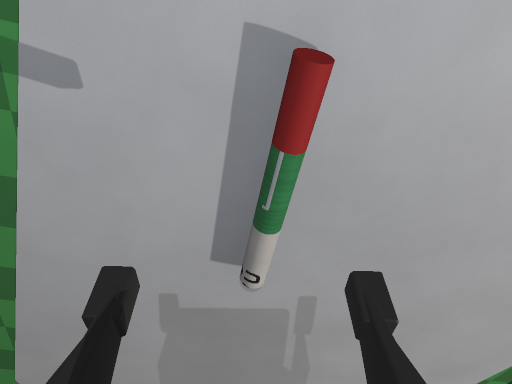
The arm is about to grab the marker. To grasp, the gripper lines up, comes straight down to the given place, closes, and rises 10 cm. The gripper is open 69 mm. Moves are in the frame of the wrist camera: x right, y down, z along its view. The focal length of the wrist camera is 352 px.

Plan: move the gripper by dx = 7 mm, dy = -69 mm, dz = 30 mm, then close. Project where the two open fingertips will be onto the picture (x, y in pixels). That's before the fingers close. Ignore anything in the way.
(179, 92) and (345, 98)

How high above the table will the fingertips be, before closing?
6 mm

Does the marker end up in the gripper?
Yes
